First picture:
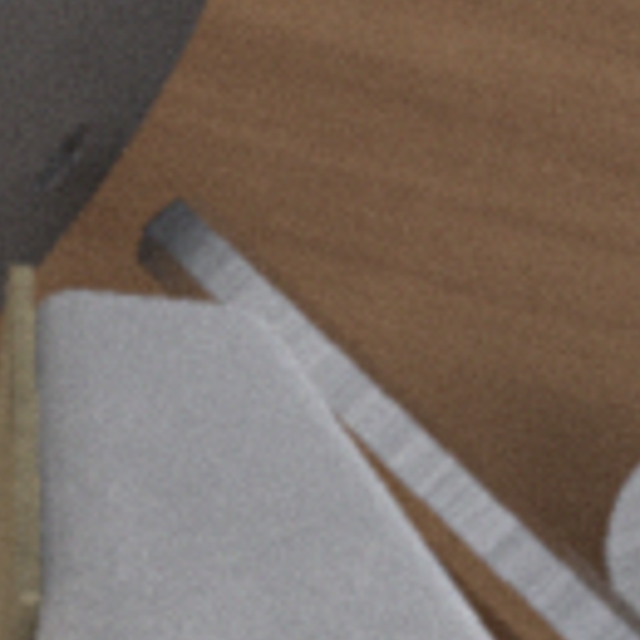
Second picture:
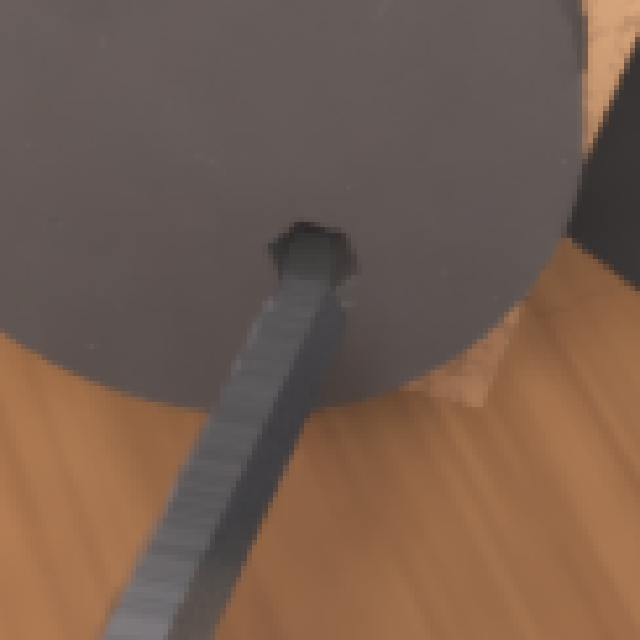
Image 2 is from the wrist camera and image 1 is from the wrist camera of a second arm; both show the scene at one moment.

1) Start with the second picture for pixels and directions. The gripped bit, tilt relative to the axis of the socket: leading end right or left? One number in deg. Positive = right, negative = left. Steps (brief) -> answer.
Leading end at (307, 312)
30 mm back along its center line: (195, 547)
If it were straight, that would be at (255, 612)
The difference has a component of 68.7 px left
At about 15.97 px/mm, that's 68.7 / 15.97 = 4.3 mm
Its tail end leans asin(4.3 / 30) = 8° that way, so its leading end points right
=> +8
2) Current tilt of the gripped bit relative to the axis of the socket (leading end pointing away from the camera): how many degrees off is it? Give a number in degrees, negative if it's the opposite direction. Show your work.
Leading end at (307, 312)
30 mm back along its center line: (195, 547)
If it were straight, that would be at (255, 612)
The difference has a component of 46.8 px towards the camera
At about 10.81 px/mm, that's 46.8 / 10.81 = 4.3 mm
Its tail end leans asin(4.3 / 30) = 8° that way, so its leading end points away from the camera
=> +8
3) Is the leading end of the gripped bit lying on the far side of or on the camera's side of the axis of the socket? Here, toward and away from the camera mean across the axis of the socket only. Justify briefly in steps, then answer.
The second picture: leading end at (307, 312), socket at (313, 261)
The first picture: leading end at (165, 224), socket at (62, 160)
Let g be the gap along the axis, d the offset away from the second picture's camera, and s the offset to the right in the second picture
s ≈ 0.2 mm
In the second picture it looks 3.7 mm out along the axis: 0.61 g + 0.79 d = 3.7
In the first picture it looks 8.7 mm out along the axis: 0.97 g + 0.23 d + 0.07 s = 8.7
Solving: g = 9.6 mm, d = -2.7 mm
=> Camera's side
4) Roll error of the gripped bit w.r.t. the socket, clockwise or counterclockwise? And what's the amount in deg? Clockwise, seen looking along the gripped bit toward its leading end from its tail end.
13 degrees counterclockwise
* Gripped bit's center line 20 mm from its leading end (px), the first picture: (359, 412)
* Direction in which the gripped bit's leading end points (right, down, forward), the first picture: [-0.60, -0.60, 0.54]
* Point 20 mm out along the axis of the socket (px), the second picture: (283, 433)
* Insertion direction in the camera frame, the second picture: [0.11, -0.72, 0.68]
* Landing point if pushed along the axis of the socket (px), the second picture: (320, 234)
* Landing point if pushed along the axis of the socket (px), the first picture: (64, 144)
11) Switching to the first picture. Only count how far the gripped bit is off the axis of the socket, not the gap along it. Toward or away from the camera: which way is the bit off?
Toward the camera
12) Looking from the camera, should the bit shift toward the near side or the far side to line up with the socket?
Far side
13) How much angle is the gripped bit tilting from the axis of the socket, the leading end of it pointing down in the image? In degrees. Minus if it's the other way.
-5
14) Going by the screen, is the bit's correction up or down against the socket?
The correction is down on the screen.
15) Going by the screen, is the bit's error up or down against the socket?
The error is up on the screen.
